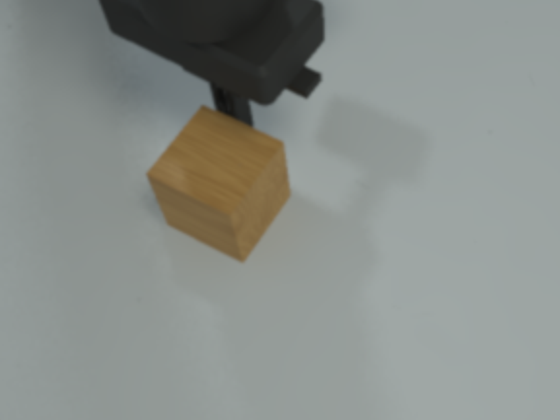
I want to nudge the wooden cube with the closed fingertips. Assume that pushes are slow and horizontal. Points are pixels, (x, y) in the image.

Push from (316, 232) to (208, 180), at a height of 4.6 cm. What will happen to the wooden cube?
It slides, and turns clockwise by about 20° (seen from above).

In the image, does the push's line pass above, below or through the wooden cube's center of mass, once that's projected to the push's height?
Below it
